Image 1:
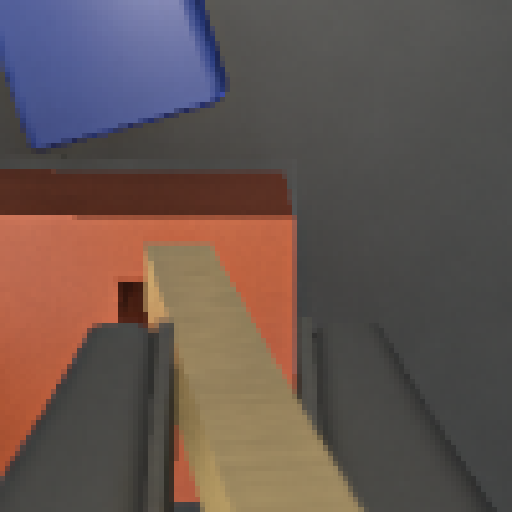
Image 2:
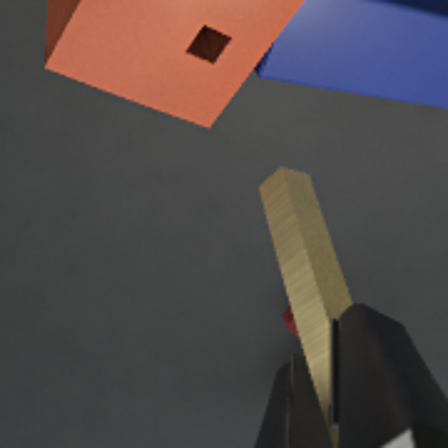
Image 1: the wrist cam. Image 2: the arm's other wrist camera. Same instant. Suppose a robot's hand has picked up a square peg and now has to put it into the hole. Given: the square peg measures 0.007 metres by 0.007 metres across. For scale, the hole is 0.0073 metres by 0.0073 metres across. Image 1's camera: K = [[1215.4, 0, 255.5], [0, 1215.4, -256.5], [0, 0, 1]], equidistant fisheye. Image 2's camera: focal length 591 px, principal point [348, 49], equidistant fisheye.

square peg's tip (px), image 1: [177, 274]
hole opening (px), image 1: [144, 307]
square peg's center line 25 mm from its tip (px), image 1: [206, 347]
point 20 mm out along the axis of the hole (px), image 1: [132, 355]
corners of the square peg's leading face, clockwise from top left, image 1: [144, 244], [210, 242], [211, 303], [145, 306]
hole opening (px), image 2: [209, 45]
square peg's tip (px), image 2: [284, 181]
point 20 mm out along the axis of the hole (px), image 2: [231, 104]
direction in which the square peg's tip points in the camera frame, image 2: [-0.29, -0.66, 0.69]
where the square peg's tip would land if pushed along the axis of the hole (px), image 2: [242, 86]
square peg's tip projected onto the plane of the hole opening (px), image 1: [189, 214]
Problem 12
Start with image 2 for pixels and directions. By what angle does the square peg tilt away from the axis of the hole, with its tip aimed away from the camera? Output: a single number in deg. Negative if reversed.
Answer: -5.2
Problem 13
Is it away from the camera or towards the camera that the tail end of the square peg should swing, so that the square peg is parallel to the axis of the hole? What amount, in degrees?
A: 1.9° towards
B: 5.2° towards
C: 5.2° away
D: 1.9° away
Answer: B
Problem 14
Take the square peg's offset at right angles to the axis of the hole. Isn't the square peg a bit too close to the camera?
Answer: No
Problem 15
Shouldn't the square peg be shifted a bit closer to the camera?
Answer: Yes
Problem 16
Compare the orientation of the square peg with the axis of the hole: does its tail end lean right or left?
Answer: left
